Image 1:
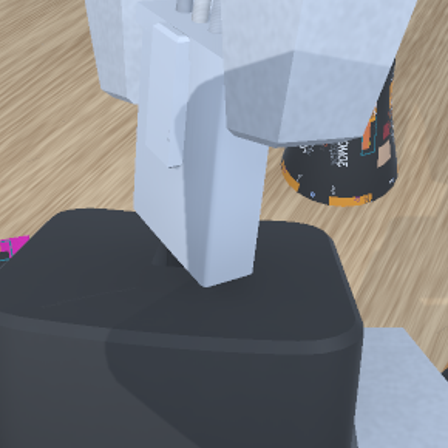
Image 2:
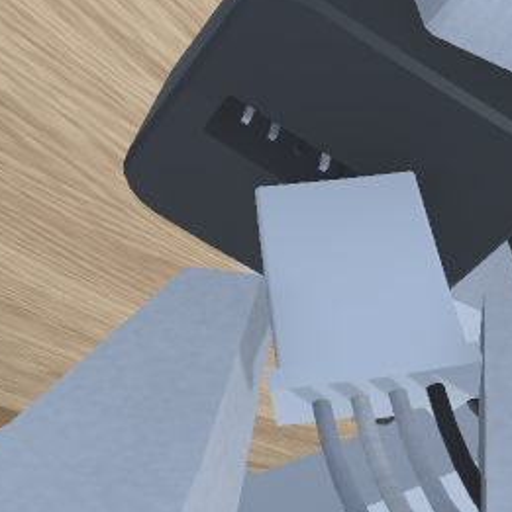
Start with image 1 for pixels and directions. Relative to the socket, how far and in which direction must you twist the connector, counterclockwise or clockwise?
Twist it 35.0° clockwise.
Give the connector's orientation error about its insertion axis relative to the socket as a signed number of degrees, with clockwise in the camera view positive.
-35.0°
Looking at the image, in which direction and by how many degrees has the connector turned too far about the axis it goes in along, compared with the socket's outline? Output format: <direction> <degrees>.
counterclockwise 35.0
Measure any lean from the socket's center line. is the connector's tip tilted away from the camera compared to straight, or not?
yes
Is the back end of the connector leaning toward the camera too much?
Yes
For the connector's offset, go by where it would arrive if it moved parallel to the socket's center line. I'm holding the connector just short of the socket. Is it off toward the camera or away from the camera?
It's off toward the camera.
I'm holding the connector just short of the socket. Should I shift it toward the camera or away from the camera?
I should shift it away from the camera.
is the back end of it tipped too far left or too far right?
right
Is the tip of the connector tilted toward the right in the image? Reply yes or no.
no
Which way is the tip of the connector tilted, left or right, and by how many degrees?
Left, 1.9 degrees
